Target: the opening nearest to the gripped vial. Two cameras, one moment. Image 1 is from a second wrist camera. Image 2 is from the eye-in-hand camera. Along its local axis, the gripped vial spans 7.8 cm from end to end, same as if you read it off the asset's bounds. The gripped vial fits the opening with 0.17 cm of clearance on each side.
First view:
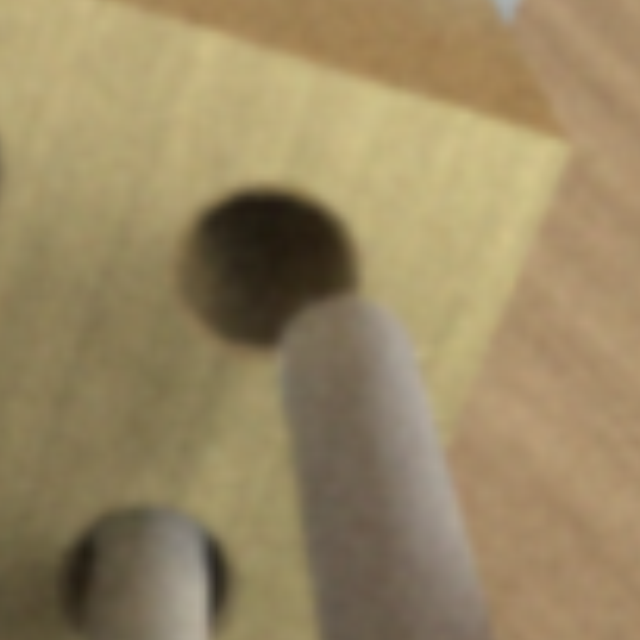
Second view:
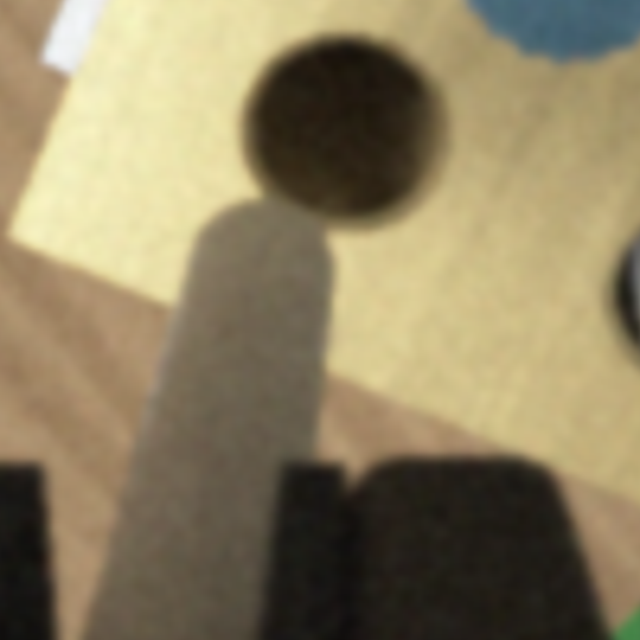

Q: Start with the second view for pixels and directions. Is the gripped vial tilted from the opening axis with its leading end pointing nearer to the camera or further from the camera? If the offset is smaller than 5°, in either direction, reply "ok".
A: ok

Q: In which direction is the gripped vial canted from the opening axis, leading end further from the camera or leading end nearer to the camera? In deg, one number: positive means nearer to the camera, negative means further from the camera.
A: -2

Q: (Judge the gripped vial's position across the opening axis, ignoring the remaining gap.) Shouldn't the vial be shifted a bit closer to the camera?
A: Yes
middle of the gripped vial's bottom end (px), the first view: (343, 352)
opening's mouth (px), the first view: (264, 274)
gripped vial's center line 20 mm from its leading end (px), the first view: (377, 508)
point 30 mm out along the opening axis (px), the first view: (287, 464)
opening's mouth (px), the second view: (345, 135)
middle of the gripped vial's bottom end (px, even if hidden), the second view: (262, 263)
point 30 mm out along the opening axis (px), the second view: (332, 325)
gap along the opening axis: 18 mm
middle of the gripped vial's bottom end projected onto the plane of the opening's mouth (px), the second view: (278, 155)
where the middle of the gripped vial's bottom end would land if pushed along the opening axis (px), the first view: (323, 248)

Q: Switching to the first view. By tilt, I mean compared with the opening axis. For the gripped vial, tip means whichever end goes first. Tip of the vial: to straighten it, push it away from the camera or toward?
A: Away

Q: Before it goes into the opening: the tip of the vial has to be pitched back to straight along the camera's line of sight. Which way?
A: Away from the lens
